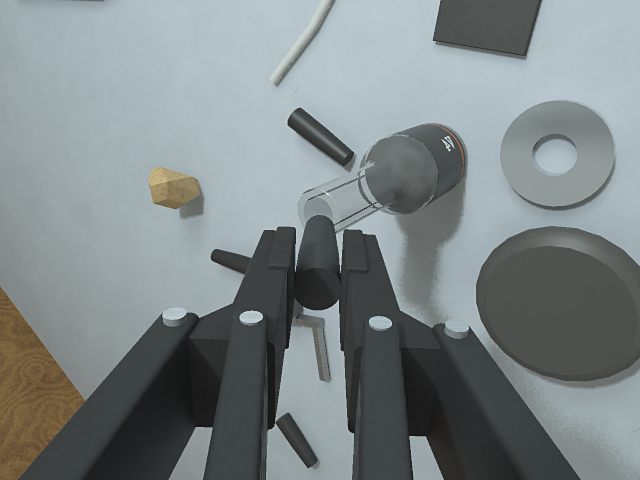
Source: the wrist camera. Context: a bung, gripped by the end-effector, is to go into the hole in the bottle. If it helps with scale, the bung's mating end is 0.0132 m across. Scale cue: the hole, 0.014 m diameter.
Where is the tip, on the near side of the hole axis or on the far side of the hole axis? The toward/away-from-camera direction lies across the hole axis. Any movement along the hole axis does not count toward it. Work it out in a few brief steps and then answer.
Tip at (319, 228), hole at (317, 214)
Gap along the axis ≈ 11.7 mm
Pushed straight in, it lands at (337, 219)
Its miss has a component of 14.9 px to the near side
Scale that way ≈ 2.04 px/mm
Offset = 14.9 / 2.04 = 7.3 mm
So: near side
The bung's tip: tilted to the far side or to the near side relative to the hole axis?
far side
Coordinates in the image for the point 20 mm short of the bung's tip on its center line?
(318, 252)
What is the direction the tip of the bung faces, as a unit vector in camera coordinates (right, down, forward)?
[0.02, -0.40, 0.91]
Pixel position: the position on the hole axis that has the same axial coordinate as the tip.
(300, 223)
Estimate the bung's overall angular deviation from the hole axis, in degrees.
33°
